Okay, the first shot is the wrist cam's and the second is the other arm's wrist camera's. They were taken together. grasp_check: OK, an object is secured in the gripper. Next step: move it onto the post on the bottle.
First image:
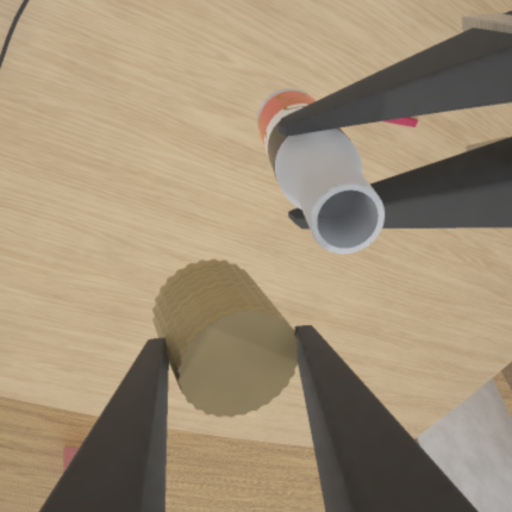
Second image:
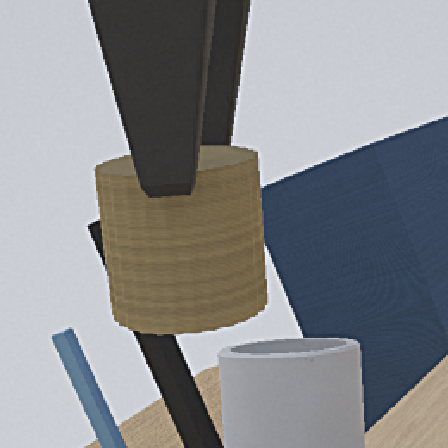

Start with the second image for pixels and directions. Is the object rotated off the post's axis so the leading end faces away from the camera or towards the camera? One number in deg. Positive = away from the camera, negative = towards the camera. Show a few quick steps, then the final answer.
If it were straight, the object would be seen about 87° from end-on
It's seen about 71° from end-on
Its tail end leans 87 - 71 = 16° towards the camera, so its leading end points away from the camera
=> +16
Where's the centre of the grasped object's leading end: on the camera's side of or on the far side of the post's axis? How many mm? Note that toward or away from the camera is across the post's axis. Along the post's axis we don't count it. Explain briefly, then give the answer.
The second image: leading end at (190, 306), post at (288, 345)
The first image: leading end at (206, 309), post at (348, 219)
Let g be the gap along the axis, d the offset away from the second image's camera, and s the offset to the right in the second image
s ≈ -10.7 mm
In the second image it looks 6.0 mm out along the axis: 0.99 g + 0.11 d + 0.01 s = 6.0
In the first image it looks -30.6 mm across the axis (right is positive): -0.94 d + 0.34 s = -30.6
Solving: g = 3.0 mm, d = 28.7 mm
=> far side, 28.7 mm
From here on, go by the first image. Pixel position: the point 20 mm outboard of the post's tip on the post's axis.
(377, 272)
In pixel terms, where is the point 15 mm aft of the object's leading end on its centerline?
(231, 351)
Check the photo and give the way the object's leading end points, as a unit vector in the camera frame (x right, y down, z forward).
[-0.27, -0.35, 0.90]
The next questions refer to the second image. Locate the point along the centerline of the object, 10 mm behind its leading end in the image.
(183, 232)
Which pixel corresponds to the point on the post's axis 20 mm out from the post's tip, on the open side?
(275, 142)
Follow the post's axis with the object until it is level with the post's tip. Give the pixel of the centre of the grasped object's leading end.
(191, 328)
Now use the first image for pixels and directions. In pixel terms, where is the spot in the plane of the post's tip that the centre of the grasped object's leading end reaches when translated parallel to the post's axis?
(206, 301)
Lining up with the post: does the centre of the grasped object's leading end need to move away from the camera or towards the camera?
towards
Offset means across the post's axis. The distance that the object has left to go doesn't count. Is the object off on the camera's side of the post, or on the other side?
the other side
